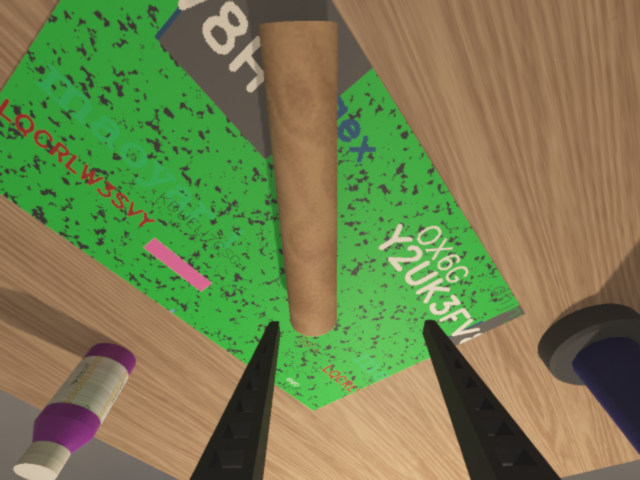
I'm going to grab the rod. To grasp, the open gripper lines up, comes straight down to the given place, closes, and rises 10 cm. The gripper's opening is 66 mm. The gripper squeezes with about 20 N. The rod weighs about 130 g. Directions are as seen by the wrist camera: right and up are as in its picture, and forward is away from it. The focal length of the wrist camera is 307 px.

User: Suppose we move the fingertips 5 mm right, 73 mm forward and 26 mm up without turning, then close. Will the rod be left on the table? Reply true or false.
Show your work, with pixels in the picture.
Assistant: Open fingertips: (301, 260) and (395, 259)
Their height above the table: 24 mm
Way in: a finger hits the rod at (299, 265).
Answer: true

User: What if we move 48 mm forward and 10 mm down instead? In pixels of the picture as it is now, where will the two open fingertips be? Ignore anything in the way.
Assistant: (290, 321) and (397, 320)

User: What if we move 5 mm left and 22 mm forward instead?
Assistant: (276, 316) and (400, 314)
